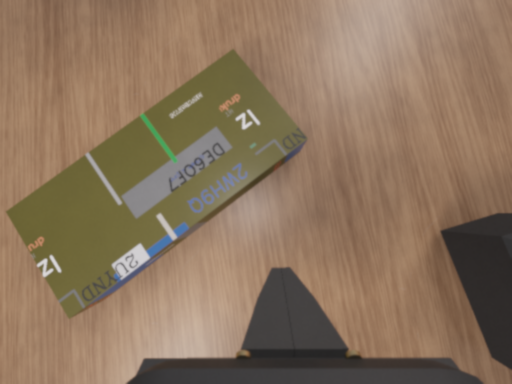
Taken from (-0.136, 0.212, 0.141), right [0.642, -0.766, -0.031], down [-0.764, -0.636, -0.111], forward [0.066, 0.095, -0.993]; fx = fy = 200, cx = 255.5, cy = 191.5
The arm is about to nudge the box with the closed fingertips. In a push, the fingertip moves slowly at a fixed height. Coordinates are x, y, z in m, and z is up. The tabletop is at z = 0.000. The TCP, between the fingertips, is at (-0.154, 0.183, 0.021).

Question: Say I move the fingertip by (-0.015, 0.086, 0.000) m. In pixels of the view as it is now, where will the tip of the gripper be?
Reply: (156, 195)

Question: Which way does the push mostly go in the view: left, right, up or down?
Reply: left

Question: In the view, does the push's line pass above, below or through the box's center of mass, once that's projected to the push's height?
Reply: Below it

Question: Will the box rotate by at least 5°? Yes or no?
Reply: Yes

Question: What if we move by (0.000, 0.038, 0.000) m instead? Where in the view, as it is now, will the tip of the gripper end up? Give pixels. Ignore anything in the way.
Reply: (231, 227)
